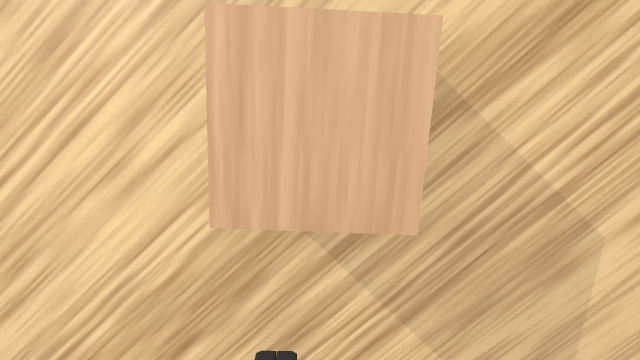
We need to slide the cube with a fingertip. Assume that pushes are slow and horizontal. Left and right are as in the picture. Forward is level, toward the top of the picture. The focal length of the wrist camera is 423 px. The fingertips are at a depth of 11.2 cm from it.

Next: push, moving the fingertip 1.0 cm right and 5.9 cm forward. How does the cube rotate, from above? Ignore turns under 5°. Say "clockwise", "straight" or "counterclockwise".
straight
